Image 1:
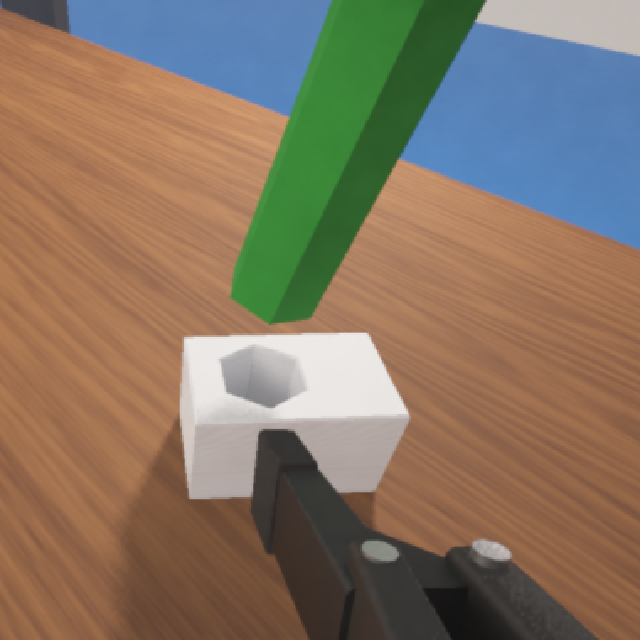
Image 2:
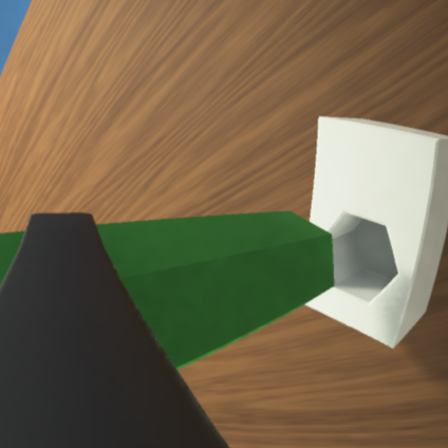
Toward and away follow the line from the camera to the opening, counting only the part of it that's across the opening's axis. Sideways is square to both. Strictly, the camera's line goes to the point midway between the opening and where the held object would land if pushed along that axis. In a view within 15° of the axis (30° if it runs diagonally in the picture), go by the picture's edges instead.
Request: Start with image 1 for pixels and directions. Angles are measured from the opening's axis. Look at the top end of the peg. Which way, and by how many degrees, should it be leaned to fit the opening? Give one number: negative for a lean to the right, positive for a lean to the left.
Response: +11.3°
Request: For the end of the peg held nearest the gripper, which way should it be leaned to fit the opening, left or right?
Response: left
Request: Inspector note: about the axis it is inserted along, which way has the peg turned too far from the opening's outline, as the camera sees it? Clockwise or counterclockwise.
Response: clockwise
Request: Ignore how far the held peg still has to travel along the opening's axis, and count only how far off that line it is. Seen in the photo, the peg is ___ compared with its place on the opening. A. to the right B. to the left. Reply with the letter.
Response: B
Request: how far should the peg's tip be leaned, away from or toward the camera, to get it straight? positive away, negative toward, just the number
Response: -5.2°
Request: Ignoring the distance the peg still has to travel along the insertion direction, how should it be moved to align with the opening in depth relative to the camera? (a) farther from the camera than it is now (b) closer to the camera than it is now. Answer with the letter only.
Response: b
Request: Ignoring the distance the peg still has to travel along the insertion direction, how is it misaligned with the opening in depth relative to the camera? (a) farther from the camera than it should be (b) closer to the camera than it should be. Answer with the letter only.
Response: a
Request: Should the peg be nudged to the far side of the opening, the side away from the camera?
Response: No
